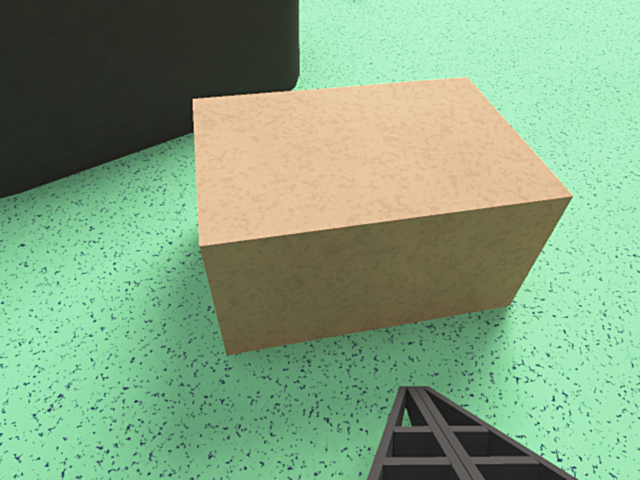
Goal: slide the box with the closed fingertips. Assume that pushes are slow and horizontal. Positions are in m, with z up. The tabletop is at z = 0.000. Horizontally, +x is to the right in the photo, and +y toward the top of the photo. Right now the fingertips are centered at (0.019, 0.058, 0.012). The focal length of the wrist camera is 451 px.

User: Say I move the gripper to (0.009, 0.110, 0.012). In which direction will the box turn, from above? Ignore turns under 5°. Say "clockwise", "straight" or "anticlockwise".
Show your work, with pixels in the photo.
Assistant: The push goes from (413, 395) to (359, 241).
In the photo, it goes mostly up.
The center of mass is at (355, 205). Projected to the push's height, it's at (352, 231).
The push's line passes through the center of mass.
Pushing up, through the center of mass, slides it with almost no turn.
Answer: straight
